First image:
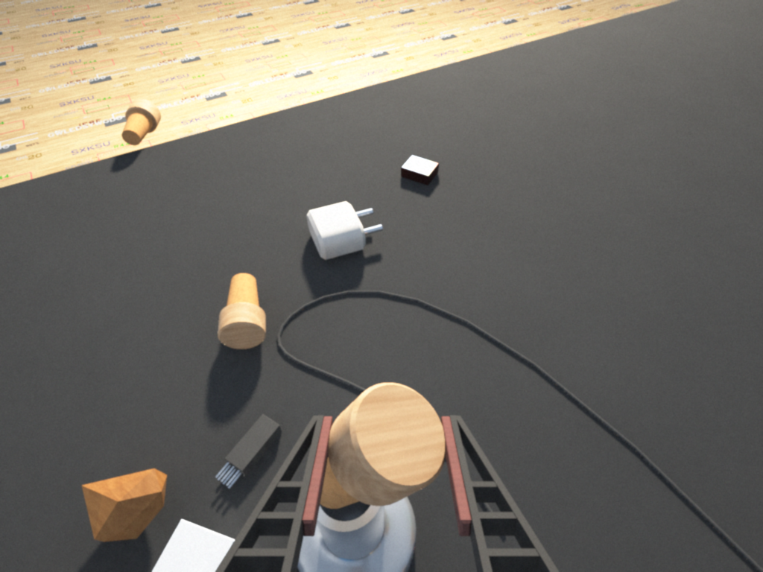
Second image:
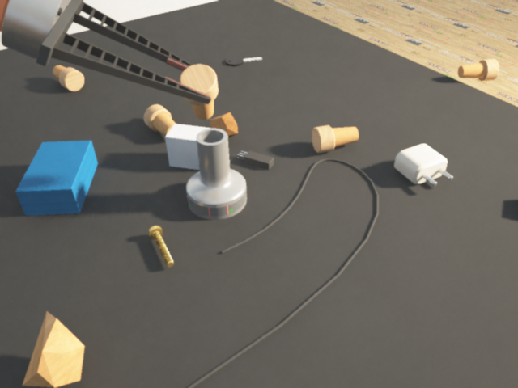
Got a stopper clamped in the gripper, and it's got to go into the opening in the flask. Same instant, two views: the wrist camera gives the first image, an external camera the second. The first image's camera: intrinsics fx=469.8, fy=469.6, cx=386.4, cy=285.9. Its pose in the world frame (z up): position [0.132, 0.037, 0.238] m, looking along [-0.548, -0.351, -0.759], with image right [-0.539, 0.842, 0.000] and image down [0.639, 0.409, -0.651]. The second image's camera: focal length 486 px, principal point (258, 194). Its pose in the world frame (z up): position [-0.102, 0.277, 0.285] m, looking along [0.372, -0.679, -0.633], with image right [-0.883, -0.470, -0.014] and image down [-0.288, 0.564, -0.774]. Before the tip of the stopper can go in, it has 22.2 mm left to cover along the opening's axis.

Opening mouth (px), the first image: (345, 490)
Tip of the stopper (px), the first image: (333, 481)
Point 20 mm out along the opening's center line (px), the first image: (341, 469)
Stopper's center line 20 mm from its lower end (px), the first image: (360, 461)
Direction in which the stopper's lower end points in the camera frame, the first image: [-0.46, 0.56, 0.69]
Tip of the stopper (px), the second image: (204, 111)
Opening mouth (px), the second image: (211, 136)
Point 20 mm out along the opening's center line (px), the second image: (209, 115)
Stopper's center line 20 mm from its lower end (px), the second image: (201, 97)
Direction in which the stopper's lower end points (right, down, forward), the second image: [0.00, 0.40, 0.92]
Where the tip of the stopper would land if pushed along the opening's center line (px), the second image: (206, 135)
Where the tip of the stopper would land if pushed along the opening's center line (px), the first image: (338, 503)

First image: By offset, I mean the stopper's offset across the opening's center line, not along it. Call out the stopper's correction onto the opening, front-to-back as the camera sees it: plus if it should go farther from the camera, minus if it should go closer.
+3.6 mm

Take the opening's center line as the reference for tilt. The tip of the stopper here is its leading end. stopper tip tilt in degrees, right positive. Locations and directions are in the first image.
-26

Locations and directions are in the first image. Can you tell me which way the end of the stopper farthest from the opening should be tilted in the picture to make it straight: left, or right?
Left

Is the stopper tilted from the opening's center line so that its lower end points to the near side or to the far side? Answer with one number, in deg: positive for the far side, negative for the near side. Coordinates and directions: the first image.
10

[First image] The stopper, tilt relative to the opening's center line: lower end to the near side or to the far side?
Far side

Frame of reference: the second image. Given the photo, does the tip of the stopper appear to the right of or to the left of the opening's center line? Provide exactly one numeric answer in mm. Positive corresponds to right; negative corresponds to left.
-4.3
